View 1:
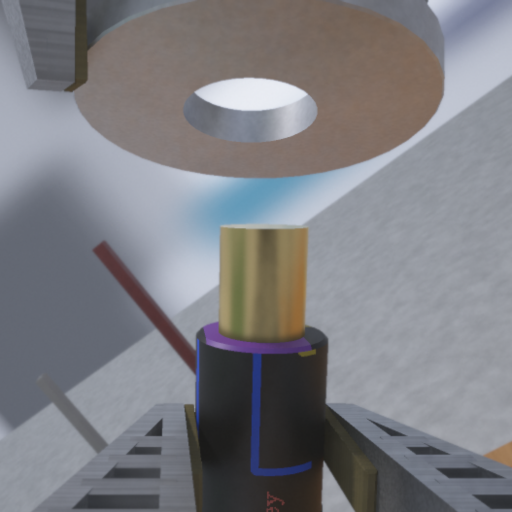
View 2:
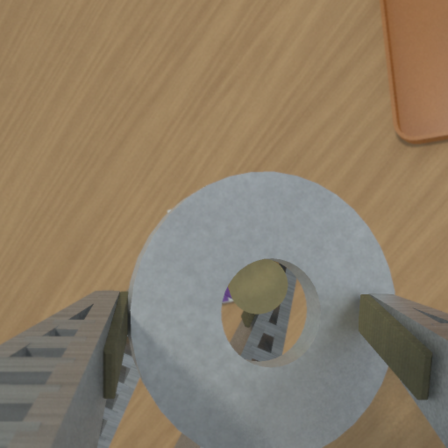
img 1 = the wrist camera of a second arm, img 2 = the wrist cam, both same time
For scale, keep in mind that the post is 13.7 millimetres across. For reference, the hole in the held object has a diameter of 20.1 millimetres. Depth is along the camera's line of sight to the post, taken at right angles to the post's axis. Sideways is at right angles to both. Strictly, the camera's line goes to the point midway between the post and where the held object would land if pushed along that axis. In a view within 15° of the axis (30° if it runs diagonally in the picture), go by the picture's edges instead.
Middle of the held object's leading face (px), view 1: (249, 113)
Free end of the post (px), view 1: (263, 226)
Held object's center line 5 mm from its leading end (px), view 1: (250, 83)
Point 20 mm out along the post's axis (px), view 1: (267, 93)
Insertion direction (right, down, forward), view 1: [0.00, 0.99, 0.15]
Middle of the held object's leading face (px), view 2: (260, 309)
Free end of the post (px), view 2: (258, 286)
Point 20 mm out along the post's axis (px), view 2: (275, 320)
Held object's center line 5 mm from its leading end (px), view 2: (270, 311)
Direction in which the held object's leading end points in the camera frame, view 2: [-0.24, 0.12, 0.96]
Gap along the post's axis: 17.0 mm
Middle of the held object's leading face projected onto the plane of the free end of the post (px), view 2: (248, 281)
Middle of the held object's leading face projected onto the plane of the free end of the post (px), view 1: (246, 226)

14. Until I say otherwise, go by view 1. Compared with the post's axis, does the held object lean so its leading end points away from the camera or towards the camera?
Towards

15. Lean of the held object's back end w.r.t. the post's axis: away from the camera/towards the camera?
Away

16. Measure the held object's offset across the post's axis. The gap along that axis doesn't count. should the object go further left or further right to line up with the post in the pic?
further right

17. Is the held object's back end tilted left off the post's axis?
No

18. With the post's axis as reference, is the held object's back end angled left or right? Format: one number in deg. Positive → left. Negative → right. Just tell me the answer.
-2

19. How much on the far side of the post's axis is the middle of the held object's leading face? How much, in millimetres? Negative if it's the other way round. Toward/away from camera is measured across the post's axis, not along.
-0.5
